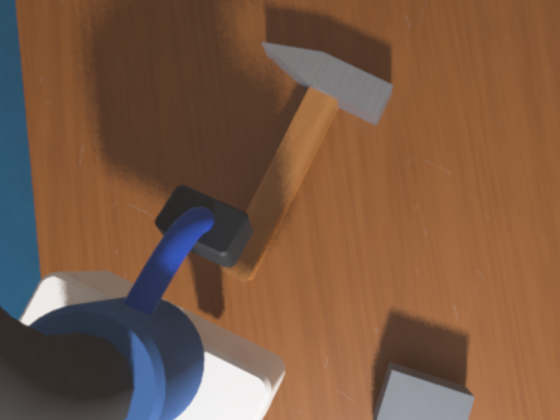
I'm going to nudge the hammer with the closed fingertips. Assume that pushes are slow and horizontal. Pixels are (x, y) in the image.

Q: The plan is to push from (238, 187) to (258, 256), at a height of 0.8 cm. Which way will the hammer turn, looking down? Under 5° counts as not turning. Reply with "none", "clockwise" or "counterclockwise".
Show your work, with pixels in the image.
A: In the image, it goes mostly down.
The center of mass is at (331, 92).
The push's line passes left of the center of mass.
Pushing down, left of the center of mass, turns it counterclockwise.
Answer: counterclockwise
